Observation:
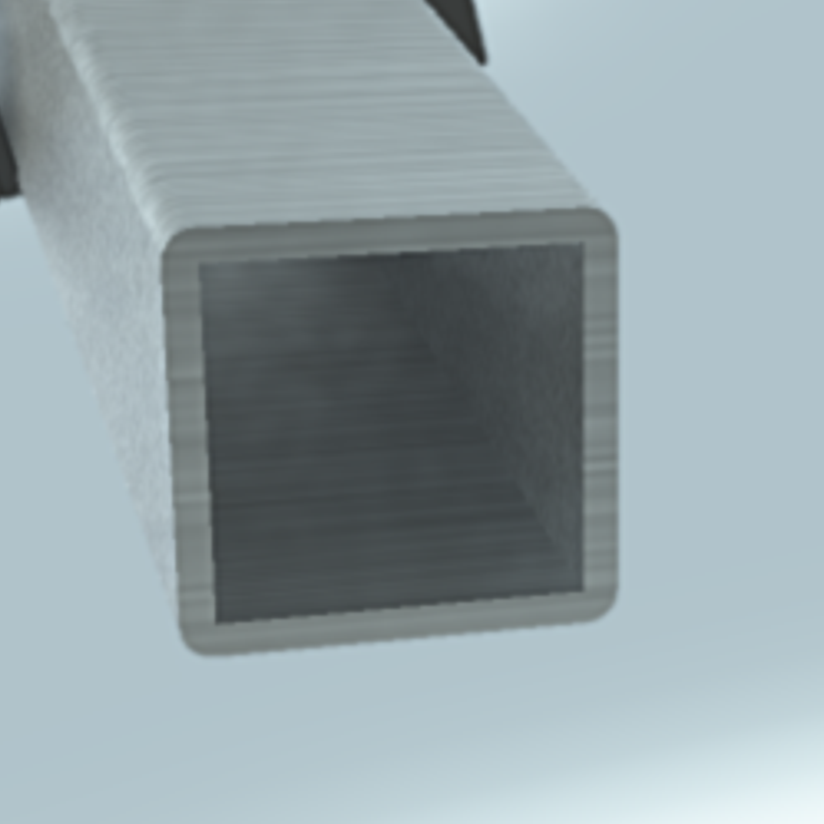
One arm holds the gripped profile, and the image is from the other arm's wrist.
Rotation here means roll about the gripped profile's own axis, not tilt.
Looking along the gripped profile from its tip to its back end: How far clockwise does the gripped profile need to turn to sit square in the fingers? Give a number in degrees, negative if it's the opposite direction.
-14
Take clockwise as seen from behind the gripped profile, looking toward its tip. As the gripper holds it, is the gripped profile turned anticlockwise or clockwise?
anticlockwise
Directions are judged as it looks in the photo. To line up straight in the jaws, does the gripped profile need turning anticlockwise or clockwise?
anticlockwise
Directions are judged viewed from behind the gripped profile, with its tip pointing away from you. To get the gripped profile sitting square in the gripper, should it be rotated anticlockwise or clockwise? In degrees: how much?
14 deg clockwise
